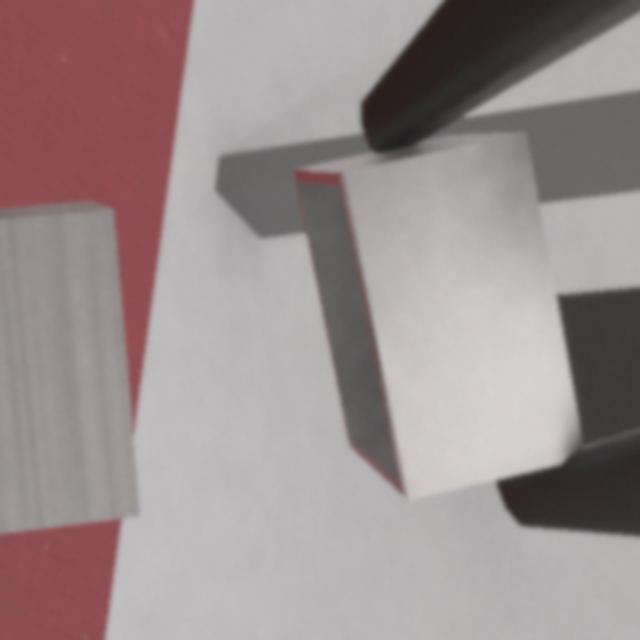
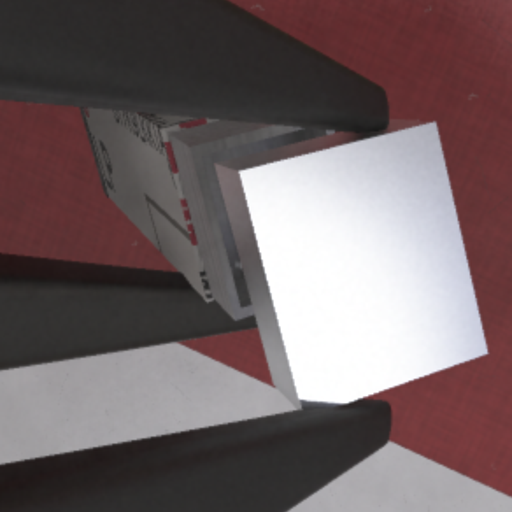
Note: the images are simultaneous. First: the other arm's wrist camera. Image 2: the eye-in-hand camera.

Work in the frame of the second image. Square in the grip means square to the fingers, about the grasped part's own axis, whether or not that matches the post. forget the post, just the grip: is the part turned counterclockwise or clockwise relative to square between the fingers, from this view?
counterclockwise
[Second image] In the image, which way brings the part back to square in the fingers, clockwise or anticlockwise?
clockwise
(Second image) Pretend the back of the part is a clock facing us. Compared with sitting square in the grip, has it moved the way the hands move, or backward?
It has moved backward, 15°.
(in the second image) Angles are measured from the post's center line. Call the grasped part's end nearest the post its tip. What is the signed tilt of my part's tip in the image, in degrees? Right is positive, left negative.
4°
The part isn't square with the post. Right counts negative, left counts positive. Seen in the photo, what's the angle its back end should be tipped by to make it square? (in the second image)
-4°
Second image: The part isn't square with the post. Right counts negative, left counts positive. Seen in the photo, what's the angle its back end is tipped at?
4°
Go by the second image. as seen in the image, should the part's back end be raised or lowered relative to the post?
it should be lowered.
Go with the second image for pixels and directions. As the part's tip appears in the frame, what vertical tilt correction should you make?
Tip tilted up
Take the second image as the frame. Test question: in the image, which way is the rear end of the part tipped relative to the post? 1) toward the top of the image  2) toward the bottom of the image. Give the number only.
1
